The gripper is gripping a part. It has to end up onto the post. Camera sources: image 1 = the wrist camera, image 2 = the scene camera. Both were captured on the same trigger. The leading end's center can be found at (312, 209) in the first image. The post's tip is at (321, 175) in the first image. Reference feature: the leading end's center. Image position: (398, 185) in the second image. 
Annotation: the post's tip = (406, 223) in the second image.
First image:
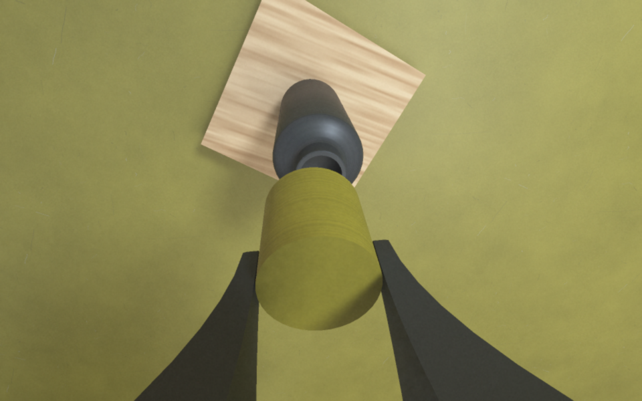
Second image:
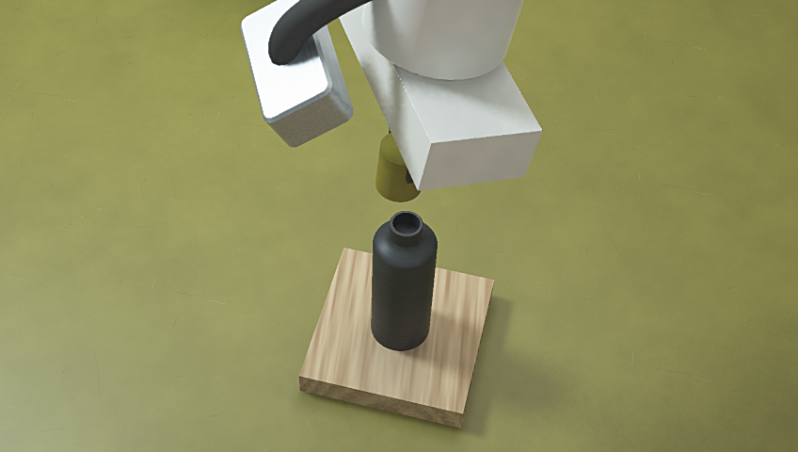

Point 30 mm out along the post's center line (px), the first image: (327, 218)
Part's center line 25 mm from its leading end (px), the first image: (319, 281)
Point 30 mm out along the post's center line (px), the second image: (408, 185)
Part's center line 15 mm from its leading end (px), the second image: (401, 164)
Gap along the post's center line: 37.2 mm
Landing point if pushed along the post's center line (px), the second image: (396, 231)
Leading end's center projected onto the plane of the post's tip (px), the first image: (308, 157)
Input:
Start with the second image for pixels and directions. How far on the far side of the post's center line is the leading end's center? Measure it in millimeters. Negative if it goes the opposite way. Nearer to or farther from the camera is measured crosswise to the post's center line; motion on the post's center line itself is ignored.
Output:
-6.1
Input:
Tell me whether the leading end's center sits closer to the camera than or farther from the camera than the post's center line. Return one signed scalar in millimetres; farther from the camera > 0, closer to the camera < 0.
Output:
-6.1
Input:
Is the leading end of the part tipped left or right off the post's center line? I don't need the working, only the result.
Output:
Left
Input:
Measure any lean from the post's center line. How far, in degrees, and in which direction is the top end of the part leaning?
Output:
3.9° to the right
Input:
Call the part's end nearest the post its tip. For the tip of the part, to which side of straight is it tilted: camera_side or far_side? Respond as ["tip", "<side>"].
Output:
["tip", "camera_side"]
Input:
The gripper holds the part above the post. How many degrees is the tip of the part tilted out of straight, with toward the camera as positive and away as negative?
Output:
+1.6°
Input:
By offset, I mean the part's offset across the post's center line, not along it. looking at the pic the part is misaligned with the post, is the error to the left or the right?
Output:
to the left
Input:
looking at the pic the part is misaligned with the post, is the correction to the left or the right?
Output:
to the right
